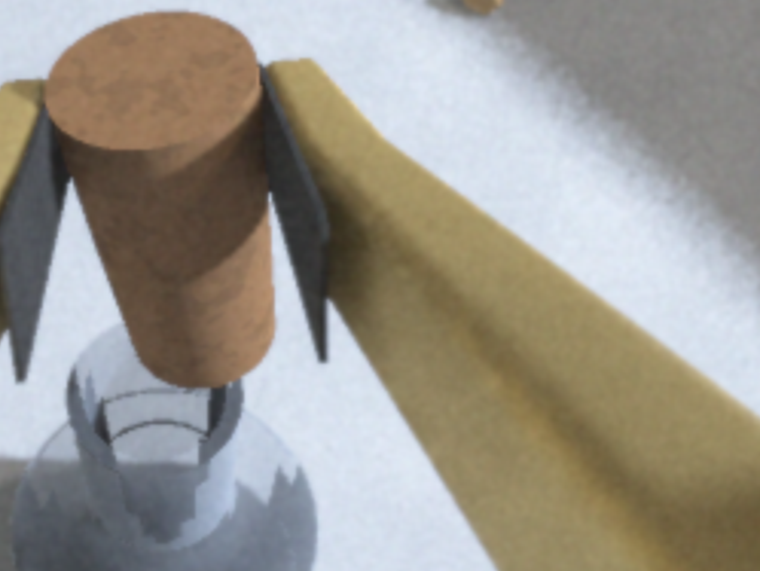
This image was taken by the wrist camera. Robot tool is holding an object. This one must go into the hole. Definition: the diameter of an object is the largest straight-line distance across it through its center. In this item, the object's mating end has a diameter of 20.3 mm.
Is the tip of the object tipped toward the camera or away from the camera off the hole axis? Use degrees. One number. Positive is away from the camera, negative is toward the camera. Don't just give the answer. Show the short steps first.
Tip at [203, 329]
30 mm back along its center line: [168, 163]
If it were straight, that would be at [207, 198]
The difference has a component of 39.7 px away from the camera
At about 7.78 px/mm, that's 39.7 / 7.78 = 5.1 mm
Its tail end leans asin(5.1 / 30) = 10° that way, so its tip points toward the camera
Final answer: -10

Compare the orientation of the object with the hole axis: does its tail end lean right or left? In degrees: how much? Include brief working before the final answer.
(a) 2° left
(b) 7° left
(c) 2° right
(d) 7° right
Tip at [203, 329]
30 mm back along its center line: [168, 163]
If it were straight, that would be at [207, 198]
The difference has a component of 37.5 px left
At about 9.54 px/mm, that's 37.5 / 9.54 = 3.9 mm
Its tail end leans asin(3.9 / 30) = 7° that way, so its tip points right
Final answer: b

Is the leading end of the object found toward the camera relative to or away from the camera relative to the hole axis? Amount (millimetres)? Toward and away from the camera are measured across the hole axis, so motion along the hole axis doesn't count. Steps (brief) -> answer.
Tip at [203, 329], hole at [154, 394]
Gap along the axis ≈ 20.3 mm
Pushed straight in, it lands at [201, 391]
Its miss has a component of 2.1 px away from the camera
Scale that way ≈ 6.24 px/mm
Offset = 2.1 / 6.24 = 0.3 mm
Final answer: Away, 0.3 mm

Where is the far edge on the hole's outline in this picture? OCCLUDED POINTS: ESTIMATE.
[154, 331]

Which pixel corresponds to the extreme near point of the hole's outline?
[154, 460]

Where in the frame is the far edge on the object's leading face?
[202, 273]

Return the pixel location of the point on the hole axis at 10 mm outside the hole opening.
[152, 365]

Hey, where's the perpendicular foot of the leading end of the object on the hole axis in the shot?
[150, 332]
